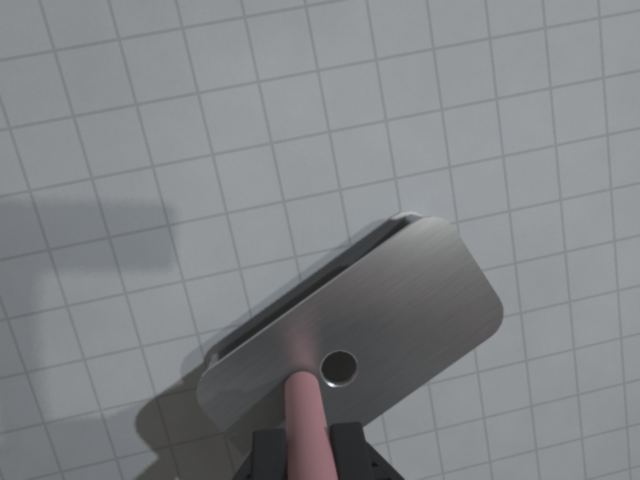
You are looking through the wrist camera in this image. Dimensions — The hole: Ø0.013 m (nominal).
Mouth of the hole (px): (339, 368)
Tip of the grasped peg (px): (301, 387)
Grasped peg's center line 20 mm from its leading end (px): (306, 423)
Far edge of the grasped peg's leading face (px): (305, 402)
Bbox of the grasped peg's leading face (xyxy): [284, 371, 318, 403]
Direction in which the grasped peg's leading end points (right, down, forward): [-0.09, -0.15, 0.98]
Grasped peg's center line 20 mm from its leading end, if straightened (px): (306, 423)
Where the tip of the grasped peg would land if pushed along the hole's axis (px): (301, 384)
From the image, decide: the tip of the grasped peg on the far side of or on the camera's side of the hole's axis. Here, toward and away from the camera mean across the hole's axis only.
Far side
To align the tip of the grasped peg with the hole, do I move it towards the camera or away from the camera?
Towards
